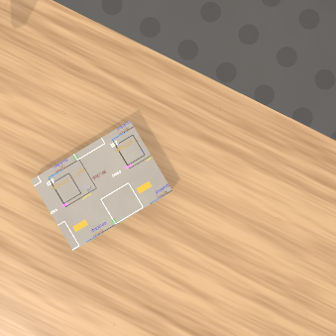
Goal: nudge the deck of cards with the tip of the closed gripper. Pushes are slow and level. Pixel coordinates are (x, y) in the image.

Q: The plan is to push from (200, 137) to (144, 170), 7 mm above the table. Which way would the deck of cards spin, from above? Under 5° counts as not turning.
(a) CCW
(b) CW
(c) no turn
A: c
